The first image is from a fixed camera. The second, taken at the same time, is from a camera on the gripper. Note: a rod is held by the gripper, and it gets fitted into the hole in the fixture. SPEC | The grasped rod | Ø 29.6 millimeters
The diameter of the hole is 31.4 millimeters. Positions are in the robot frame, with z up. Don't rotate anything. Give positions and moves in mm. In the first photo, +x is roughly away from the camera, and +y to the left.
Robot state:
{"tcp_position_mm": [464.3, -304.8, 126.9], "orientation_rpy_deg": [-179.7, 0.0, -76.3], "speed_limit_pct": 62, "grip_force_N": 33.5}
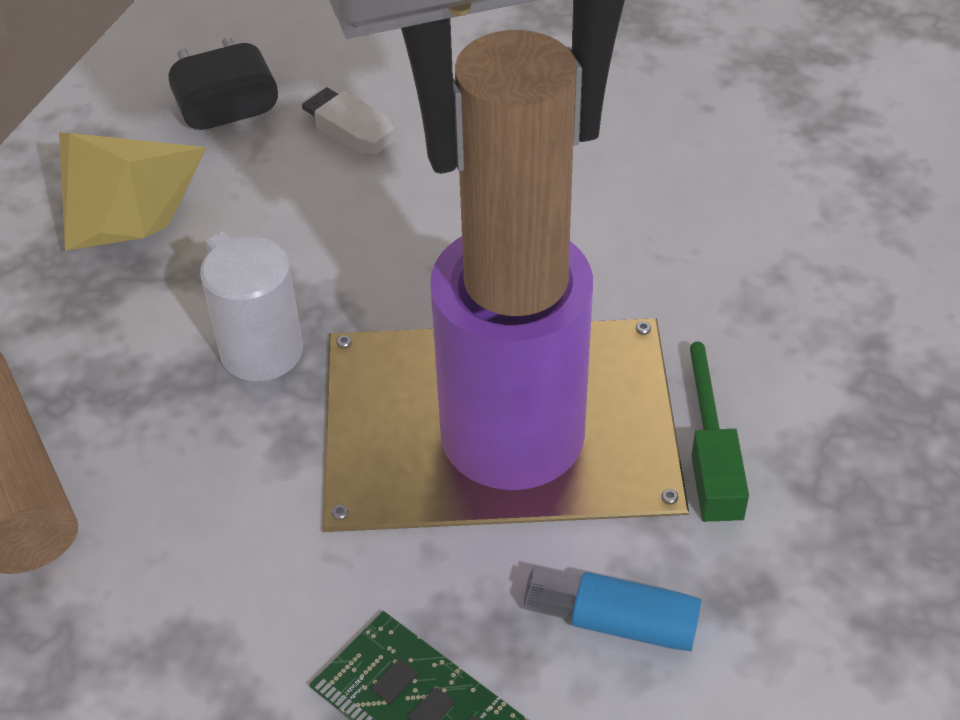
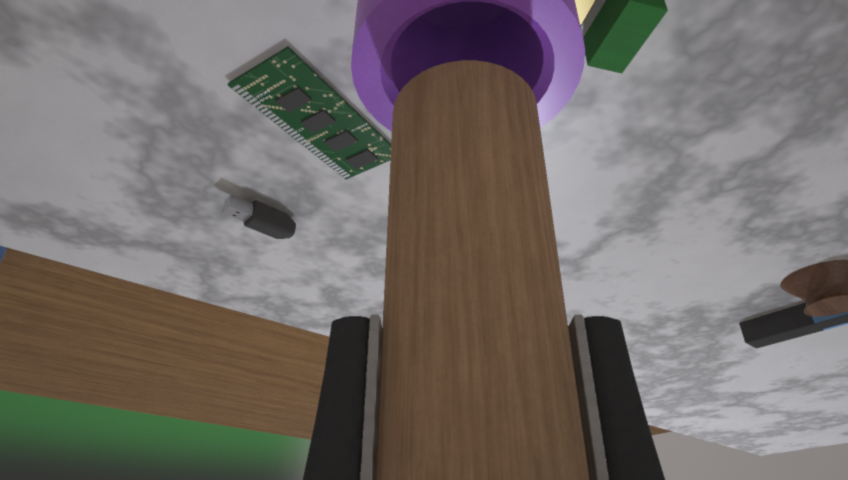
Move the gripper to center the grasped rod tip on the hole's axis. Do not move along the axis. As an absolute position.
[469.6, -303.9, 126.9]
